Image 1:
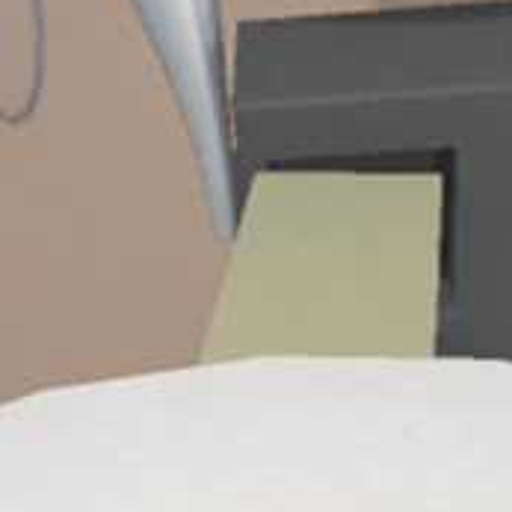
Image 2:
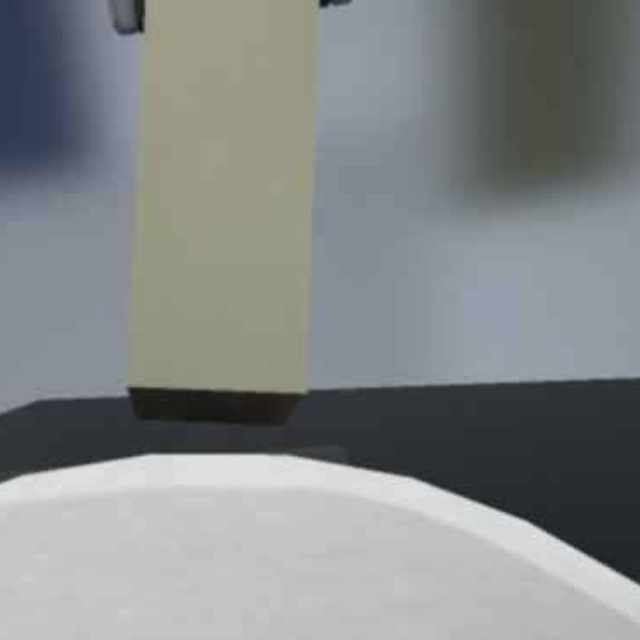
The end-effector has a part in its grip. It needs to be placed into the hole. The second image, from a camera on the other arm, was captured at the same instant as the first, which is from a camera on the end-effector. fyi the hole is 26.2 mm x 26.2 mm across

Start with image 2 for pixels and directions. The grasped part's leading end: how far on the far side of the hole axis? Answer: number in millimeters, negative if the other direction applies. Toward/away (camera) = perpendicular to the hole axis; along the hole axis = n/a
-3

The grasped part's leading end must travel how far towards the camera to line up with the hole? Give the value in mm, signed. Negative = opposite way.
-3

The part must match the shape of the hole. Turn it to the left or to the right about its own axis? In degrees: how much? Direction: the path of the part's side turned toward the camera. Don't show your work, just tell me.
right, 2°

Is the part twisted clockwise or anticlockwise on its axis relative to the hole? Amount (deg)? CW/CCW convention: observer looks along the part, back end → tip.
clockwise, 2°

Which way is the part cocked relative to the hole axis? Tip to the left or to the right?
left

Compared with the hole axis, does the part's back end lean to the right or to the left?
right

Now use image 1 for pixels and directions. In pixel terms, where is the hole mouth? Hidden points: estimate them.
(364, 239)

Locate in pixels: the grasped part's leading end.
(349, 254)

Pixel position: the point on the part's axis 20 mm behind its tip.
(336, 337)

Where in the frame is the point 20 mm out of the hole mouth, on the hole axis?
(373, 314)

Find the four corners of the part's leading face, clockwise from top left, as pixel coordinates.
(256, 172), (441, 174), (435, 330), (266, 326)

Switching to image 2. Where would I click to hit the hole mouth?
(199, 473)

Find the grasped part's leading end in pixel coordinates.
(212, 408)

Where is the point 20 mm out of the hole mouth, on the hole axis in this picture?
(189, 347)

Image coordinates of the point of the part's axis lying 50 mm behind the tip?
(225, 94)

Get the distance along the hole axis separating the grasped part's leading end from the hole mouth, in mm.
9 mm

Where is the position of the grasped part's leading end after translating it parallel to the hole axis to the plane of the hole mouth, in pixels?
(217, 469)

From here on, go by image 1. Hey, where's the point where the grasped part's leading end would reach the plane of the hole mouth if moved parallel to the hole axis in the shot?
(346, 221)
